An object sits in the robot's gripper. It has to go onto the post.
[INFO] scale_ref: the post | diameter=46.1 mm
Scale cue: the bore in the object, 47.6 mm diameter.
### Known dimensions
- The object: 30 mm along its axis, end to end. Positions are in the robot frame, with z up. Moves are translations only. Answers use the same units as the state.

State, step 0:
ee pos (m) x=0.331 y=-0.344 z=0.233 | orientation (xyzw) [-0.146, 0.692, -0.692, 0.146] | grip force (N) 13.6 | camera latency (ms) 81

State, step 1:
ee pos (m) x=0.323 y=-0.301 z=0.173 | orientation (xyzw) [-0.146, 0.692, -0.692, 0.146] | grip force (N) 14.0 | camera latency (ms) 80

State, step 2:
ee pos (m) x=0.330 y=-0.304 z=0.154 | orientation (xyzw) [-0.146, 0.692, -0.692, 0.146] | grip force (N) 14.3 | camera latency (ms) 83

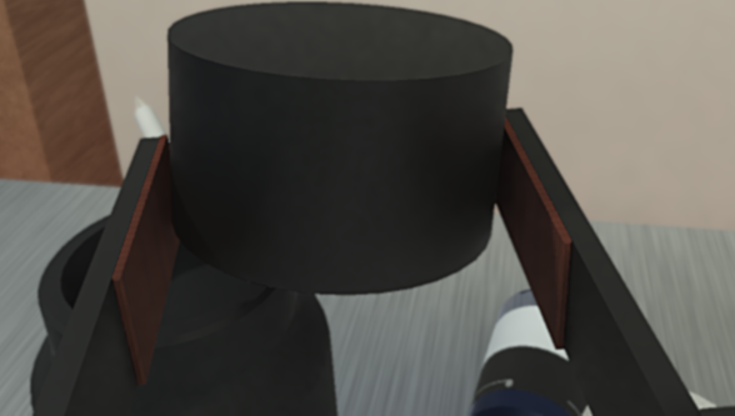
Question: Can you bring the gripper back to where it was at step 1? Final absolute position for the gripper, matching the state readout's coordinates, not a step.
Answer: x=0.323 y=-0.301 z=0.173
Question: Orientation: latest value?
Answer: [-0.146, 0.692, -0.692, 0.146]
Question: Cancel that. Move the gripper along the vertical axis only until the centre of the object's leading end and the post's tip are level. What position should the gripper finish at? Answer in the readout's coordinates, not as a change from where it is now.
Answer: x=0.330 y=-0.304 z=0.139
